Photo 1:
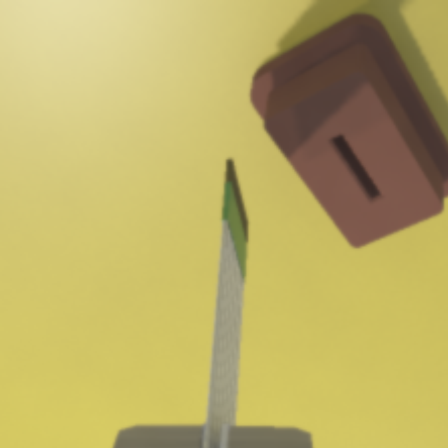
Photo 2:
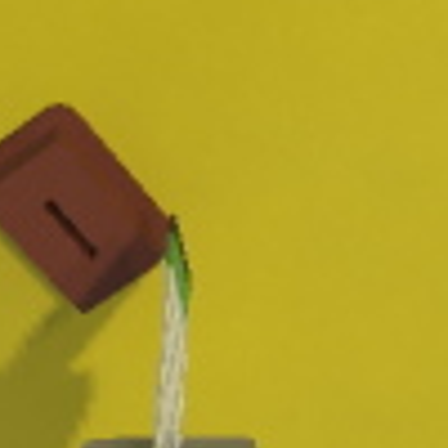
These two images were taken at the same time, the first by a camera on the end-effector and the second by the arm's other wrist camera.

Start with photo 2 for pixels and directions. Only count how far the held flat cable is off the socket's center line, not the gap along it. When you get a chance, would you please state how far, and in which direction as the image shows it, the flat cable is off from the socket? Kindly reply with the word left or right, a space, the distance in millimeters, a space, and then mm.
right 13.0 mm
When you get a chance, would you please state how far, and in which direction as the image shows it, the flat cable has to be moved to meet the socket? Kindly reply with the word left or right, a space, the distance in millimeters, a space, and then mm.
left 13.0 mm
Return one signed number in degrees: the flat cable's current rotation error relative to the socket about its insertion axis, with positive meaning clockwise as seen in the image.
24
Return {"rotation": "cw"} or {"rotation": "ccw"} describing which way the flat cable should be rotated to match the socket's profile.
{"rotation": "ccw"}
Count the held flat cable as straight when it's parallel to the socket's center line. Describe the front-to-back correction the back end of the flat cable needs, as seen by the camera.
Leaning toward the camera
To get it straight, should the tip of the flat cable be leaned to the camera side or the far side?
Lean it 3° to the far side.
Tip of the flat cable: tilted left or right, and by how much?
Right by 4°
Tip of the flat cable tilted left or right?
Right
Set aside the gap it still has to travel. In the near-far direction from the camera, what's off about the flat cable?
It's too near the camera.
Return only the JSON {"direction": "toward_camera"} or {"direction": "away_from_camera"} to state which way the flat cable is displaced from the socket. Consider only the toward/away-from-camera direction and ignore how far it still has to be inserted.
{"direction": "toward_camera"}
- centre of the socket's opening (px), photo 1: (357, 169)
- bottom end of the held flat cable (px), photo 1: (238, 192)
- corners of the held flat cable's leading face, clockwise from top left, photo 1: (226, 159), (232, 158), (248, 223), (242, 224)
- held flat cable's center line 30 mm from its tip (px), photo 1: (223, 399)
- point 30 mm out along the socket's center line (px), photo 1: (342, 375)
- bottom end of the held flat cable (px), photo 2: (180, 244)
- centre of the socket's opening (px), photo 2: (70, 231)
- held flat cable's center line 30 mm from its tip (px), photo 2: (170, 407)
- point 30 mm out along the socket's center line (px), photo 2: (61, 373)
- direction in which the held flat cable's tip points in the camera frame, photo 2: [0.00, -0.58, 0.81]
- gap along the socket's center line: 5.1 mm
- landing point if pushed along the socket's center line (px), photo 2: (178, 223)
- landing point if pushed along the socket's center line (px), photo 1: (243, 162)
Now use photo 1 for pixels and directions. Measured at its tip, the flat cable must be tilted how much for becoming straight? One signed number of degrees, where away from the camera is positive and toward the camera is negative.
-3°
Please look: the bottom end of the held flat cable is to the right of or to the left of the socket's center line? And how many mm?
left, 13.0 mm
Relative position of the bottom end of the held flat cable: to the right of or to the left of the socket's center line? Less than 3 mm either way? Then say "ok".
left
